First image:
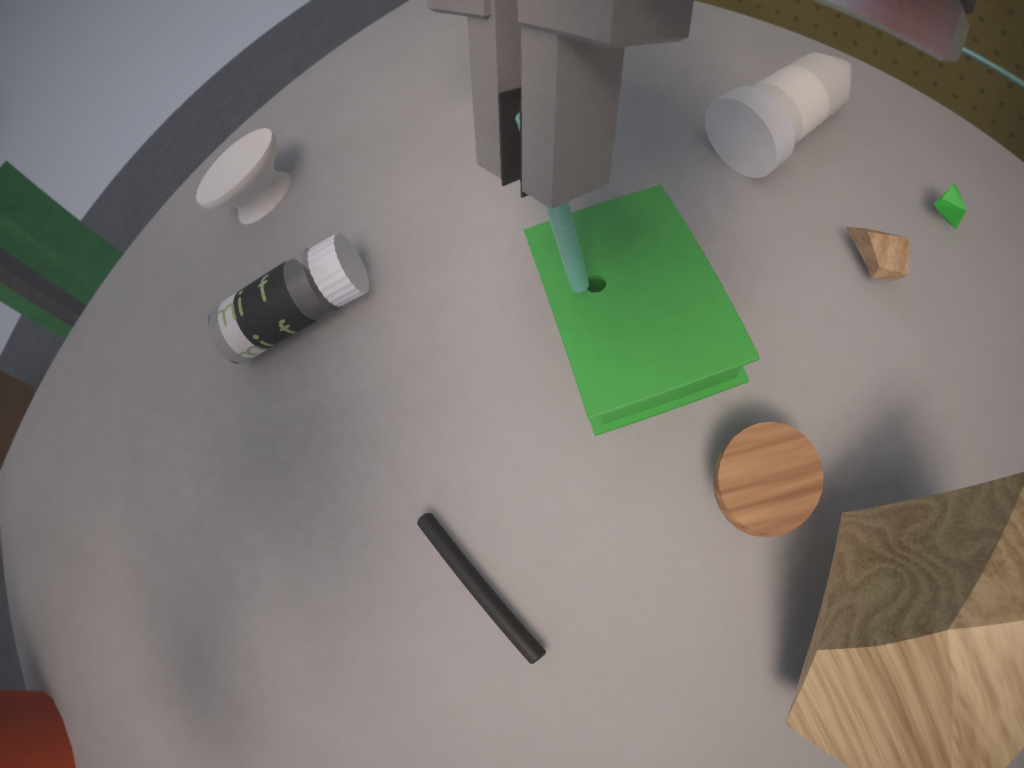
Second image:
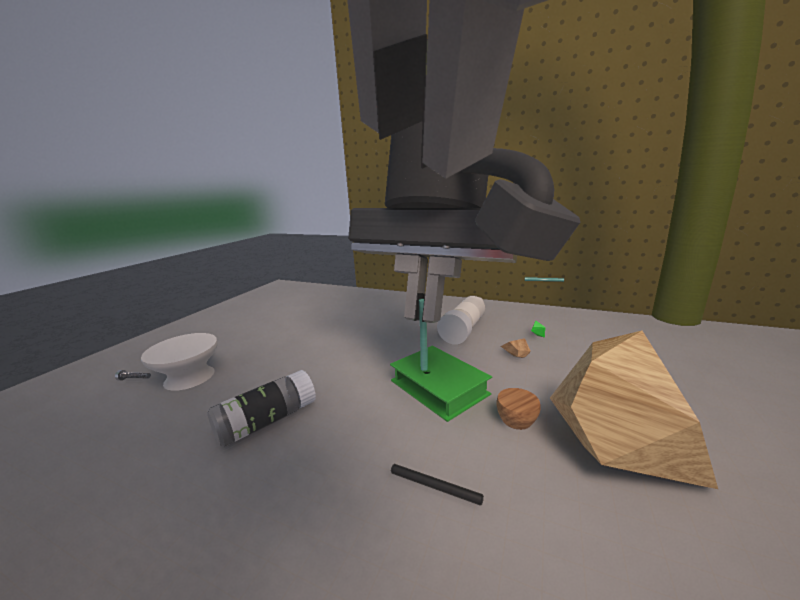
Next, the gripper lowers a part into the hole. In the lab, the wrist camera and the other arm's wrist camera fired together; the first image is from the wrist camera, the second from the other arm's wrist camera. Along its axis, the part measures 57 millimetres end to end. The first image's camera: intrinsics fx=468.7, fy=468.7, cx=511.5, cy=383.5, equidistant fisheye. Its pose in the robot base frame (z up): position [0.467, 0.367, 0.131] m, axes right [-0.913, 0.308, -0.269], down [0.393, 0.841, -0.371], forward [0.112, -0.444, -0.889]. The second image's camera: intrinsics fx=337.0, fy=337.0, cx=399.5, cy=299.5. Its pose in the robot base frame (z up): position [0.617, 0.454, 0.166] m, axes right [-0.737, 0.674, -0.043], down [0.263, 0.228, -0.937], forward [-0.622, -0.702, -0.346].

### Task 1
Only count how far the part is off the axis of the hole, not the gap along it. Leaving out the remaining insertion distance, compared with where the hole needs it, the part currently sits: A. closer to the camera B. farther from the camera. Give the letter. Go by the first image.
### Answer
A

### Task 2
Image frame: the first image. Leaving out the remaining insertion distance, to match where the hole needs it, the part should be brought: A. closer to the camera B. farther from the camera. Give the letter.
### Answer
B

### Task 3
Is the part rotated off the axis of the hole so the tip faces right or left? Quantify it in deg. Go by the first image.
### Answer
0 deg

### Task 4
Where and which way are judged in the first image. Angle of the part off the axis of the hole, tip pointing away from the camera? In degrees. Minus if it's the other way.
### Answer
0

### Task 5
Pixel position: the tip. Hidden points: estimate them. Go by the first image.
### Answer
(579, 284)

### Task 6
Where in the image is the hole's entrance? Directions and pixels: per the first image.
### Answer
(595, 283)

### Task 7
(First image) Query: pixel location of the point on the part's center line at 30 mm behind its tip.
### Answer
(559, 211)

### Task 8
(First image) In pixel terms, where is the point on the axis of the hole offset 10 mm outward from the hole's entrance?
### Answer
(591, 263)

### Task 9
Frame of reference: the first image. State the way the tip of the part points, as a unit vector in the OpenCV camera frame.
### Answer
[0.27, 0.37, 0.89]

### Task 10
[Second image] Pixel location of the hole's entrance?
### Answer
(426, 371)

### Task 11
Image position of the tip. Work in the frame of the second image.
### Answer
(424, 368)

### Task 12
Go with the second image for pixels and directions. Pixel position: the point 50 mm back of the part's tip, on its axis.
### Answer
(422, 309)

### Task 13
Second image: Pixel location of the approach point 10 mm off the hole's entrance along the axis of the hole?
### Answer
(426, 361)

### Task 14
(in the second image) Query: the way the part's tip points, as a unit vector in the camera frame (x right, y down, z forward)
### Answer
[0.04, 0.94, 0.35]

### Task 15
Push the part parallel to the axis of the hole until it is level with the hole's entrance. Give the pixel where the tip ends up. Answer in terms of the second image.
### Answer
(424, 375)

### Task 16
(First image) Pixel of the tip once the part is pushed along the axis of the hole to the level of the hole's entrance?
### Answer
(582, 296)
